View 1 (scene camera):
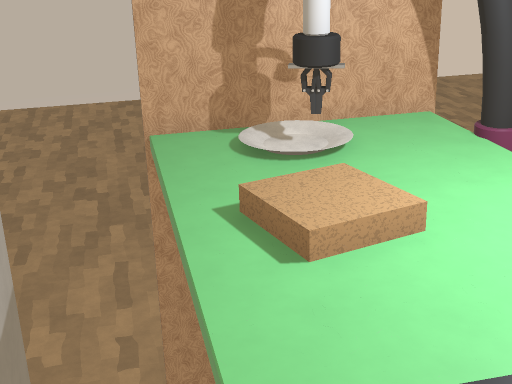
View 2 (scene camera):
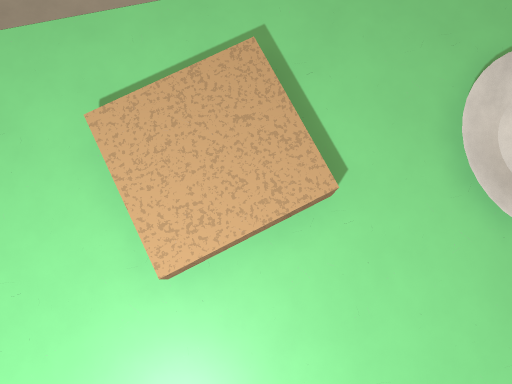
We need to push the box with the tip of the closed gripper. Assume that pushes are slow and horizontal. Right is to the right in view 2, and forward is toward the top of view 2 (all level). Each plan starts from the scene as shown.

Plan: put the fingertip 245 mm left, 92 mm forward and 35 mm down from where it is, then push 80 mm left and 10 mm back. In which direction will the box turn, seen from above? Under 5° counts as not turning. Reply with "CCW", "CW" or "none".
CCW

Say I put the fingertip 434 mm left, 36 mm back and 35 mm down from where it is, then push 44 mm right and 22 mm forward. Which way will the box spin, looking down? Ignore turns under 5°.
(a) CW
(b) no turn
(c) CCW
b

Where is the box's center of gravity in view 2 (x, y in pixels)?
(211, 156)

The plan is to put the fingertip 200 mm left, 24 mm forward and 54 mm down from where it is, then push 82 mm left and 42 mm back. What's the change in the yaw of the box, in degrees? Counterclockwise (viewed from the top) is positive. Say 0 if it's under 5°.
-22

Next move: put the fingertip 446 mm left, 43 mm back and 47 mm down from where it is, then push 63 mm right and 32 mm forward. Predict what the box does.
It slides along with almost no turn.

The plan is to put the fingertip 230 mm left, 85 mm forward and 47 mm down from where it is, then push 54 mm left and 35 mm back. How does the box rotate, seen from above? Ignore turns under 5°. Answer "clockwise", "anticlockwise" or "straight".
straight

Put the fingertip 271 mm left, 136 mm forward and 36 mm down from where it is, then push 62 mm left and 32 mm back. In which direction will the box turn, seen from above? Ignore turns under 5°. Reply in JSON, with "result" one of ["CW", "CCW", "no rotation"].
{"result": "CCW"}

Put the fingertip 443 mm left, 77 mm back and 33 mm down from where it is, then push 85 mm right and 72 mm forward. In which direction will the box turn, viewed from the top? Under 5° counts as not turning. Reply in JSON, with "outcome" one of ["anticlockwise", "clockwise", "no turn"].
{"outcome": "no turn"}

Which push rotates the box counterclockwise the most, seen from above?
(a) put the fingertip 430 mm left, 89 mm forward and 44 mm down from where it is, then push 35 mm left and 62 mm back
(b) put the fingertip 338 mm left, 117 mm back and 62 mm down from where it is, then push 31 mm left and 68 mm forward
(a)
